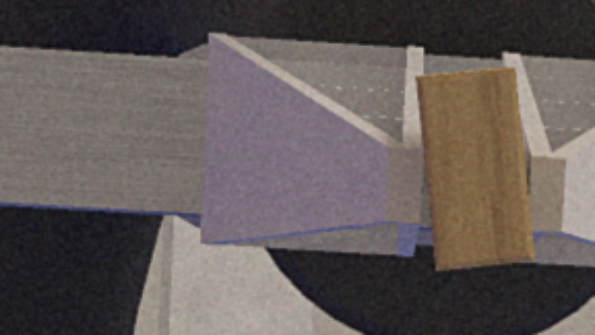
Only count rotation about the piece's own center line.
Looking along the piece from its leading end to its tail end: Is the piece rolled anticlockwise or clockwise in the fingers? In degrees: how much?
anticlockwise, 9 degrees
